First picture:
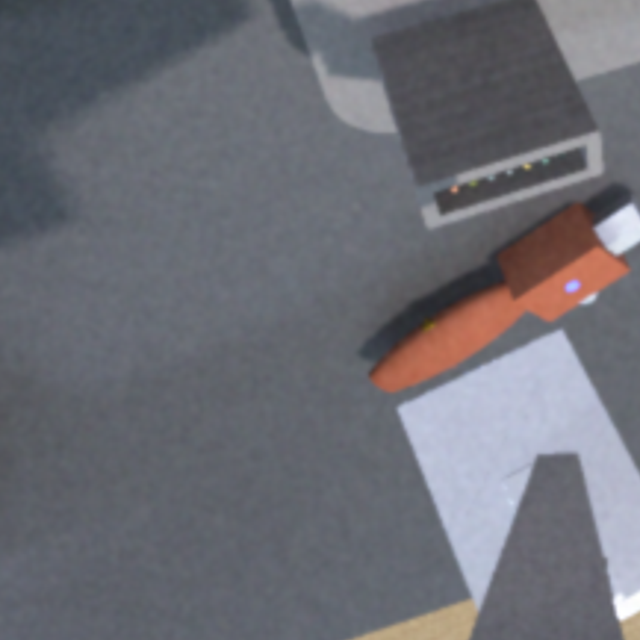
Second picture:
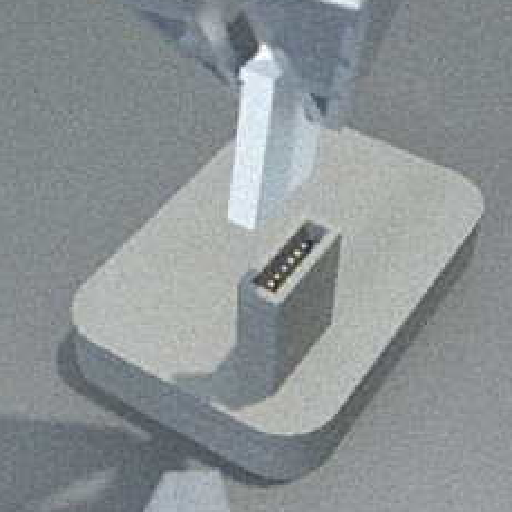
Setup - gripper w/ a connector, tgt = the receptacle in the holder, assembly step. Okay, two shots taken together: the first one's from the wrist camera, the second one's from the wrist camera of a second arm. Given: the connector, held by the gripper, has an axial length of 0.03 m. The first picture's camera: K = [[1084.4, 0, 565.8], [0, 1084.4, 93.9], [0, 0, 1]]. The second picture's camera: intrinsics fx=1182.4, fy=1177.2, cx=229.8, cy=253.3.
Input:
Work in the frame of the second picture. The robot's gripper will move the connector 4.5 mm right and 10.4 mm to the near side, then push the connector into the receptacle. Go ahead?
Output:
Not yet. That move goes the wrong way. Swing the connector's rear end 4° left and 5° to the near side, pivoting on its leading end. Move the connector 4.5 mm right and 10.4 mm to the far side. Then guide it straight in.
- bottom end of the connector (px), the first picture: [482, 374]
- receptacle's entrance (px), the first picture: [512, 180]
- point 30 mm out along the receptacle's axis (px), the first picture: [590, 378]
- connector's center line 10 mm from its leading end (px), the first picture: [517, 450]
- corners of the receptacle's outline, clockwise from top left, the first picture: [433, 192], [586, 144], [588, 169], [439, 216]
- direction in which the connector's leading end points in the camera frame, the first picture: [-0.43, -0.67, 0.60]
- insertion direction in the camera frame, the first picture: [-0.32, -0.70, 0.64]
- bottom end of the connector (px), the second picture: [270, 196]
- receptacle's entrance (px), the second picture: [291, 255]
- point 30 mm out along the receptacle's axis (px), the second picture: [300, 135]
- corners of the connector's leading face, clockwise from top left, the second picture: [227, 220], [286, 163], [311, 173], [253, 231]
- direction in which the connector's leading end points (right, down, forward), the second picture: [-0.09, 0.76, 0.64]
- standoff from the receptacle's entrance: 24.6 mm
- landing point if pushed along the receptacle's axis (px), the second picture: [265, 293]
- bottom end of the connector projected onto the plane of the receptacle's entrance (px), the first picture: [430, 211]
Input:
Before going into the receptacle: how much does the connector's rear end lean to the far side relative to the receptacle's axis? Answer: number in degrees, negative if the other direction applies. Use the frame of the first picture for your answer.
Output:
1
